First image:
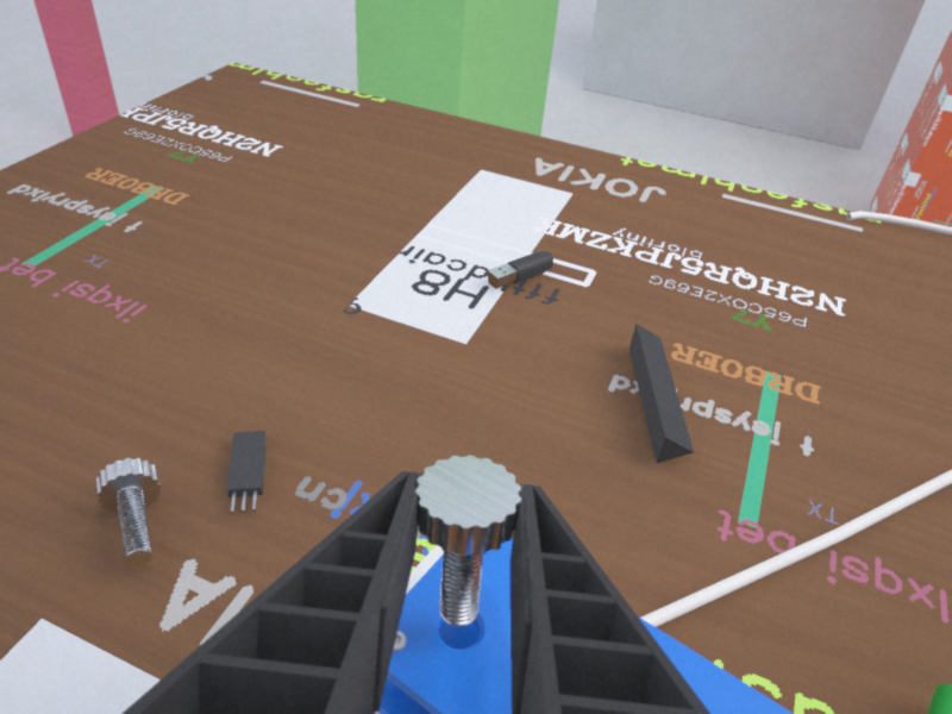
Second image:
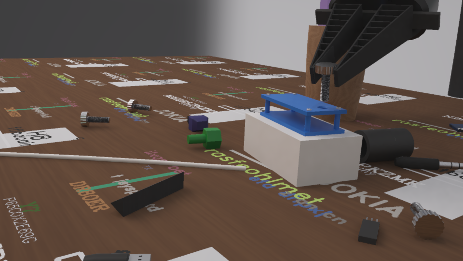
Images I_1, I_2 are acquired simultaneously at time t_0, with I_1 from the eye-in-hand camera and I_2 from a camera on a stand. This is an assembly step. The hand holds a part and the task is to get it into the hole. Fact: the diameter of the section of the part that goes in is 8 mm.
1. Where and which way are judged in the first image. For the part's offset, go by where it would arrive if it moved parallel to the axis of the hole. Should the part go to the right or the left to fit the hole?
It should go to the right.

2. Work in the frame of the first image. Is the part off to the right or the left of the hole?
It's off to the left.

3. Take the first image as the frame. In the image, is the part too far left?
Yes

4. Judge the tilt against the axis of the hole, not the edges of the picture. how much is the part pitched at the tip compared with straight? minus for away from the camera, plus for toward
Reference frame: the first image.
+8°

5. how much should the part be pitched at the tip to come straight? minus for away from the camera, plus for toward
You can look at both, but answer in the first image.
-8°

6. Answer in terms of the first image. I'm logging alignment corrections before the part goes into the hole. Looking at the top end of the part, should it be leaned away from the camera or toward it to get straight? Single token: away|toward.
toward
